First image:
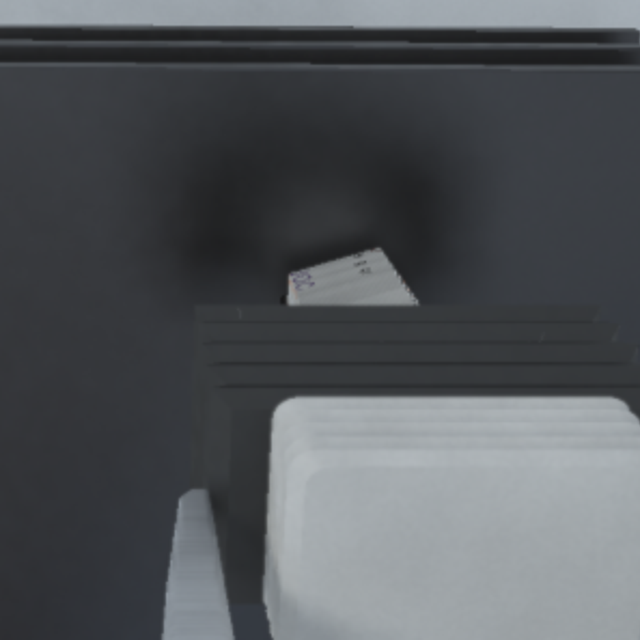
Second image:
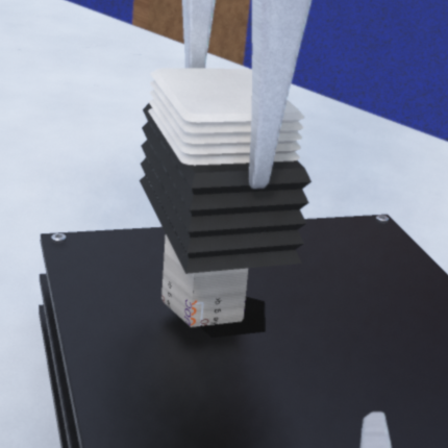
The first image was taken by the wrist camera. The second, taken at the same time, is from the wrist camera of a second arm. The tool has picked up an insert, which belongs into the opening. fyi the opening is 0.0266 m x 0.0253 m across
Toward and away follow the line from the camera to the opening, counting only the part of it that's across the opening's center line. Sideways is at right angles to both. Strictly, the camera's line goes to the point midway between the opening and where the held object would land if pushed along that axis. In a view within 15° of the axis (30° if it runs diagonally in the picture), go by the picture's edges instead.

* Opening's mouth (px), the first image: (343, 339)
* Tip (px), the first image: (348, 313)
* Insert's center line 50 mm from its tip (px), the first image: (432, 490)
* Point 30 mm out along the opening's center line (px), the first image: (380, 436)
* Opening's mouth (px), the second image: (227, 313)
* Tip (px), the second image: (206, 305)
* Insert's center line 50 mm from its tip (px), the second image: (219, 146)
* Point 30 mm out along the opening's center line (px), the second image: (238, 223)
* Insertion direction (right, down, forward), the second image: [-0.12, 0.93, 0.36]
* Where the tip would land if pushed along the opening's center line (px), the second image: (205, 315)
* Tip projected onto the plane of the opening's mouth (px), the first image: (344, 303)

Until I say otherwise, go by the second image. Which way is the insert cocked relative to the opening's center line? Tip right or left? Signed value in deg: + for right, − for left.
+1

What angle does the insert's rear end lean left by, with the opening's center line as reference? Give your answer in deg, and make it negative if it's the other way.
+1

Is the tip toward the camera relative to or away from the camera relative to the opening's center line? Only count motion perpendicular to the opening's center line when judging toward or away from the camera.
Toward

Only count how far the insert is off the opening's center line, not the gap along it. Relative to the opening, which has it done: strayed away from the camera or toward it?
toward

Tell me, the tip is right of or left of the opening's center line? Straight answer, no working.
Left

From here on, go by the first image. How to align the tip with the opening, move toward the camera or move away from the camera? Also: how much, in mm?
Away, 6 mm

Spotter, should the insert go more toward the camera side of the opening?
No

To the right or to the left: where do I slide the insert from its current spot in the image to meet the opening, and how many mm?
To the left, 3 mm
